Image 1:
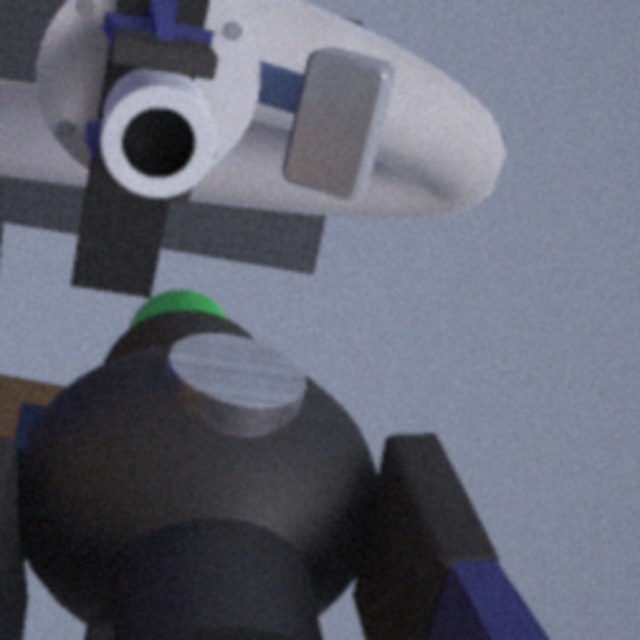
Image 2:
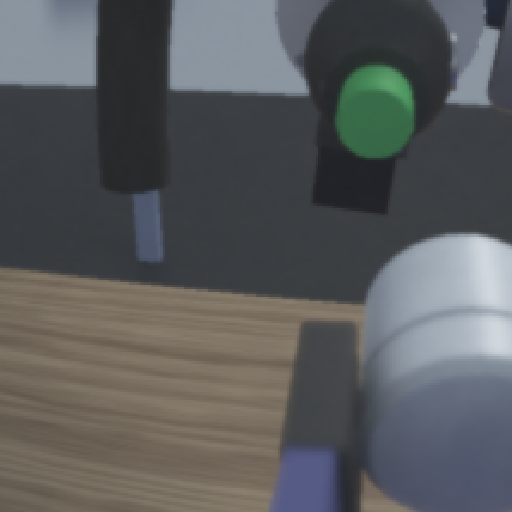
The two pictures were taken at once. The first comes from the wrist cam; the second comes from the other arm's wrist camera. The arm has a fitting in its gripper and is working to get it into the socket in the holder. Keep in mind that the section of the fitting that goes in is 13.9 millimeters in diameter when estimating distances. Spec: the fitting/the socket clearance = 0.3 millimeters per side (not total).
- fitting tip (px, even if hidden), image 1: [178, 332]
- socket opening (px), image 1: [158, 143]
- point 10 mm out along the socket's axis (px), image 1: [160, 157]
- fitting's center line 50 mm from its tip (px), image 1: [205, 593]
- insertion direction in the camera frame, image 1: [0.00, -0.41, 0.91]
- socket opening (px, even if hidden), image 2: [458, 314]
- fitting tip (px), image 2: [374, 124]
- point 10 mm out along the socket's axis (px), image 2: [453, 271]
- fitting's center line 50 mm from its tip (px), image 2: [380, 49]
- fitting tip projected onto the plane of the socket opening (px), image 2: [361, 292]
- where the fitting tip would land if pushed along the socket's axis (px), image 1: [164, 201]
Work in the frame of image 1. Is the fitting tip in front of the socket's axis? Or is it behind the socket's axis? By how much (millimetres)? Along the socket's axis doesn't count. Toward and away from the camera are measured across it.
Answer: behind, 12 mm
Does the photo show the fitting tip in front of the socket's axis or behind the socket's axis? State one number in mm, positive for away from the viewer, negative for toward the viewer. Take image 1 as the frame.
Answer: +12
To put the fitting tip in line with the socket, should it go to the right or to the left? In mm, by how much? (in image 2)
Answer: right, 11 mm
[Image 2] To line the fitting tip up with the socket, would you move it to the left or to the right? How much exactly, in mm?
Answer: right, 11 mm
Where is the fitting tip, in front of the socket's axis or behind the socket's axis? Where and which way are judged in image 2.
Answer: in front
